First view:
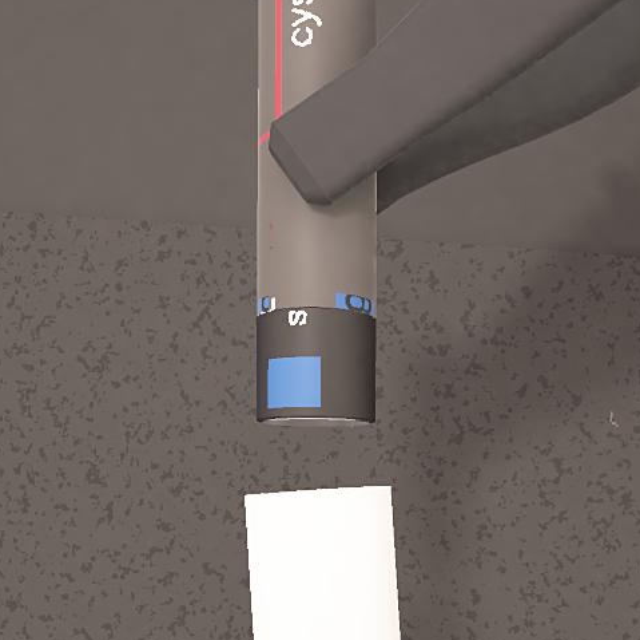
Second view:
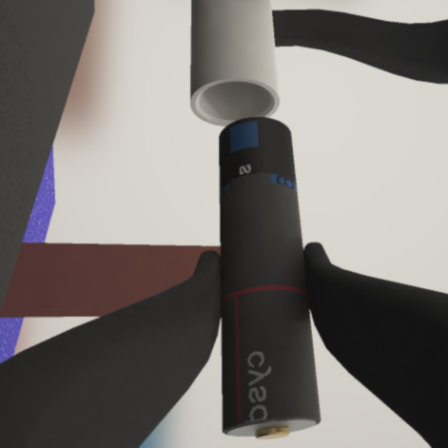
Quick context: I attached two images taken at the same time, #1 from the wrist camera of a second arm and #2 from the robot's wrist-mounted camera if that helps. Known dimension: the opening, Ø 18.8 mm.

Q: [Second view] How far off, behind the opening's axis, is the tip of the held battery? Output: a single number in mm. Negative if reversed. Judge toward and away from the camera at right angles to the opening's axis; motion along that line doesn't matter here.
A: -0.4
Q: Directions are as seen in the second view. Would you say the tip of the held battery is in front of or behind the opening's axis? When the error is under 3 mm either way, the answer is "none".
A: none
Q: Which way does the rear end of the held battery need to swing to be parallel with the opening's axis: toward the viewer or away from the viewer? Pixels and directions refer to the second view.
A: away
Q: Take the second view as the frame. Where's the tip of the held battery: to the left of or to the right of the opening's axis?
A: right
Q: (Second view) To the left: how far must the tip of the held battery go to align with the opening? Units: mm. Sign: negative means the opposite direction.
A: 4.7
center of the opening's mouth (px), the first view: (318, 490)
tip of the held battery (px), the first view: (316, 423)
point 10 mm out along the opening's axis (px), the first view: (314, 427)
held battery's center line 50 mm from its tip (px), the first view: (317, 99)
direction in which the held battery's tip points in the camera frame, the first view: [0.00, 1.00, -0.01]
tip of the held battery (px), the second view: (255, 136)
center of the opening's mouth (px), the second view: (235, 104)
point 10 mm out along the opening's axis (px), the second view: (236, 137)
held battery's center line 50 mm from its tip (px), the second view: (267, 344)
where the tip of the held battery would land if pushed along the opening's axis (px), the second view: (253, 102)
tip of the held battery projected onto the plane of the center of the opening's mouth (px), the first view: (320, 490)
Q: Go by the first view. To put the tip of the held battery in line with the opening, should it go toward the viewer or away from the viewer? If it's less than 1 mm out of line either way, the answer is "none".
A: away
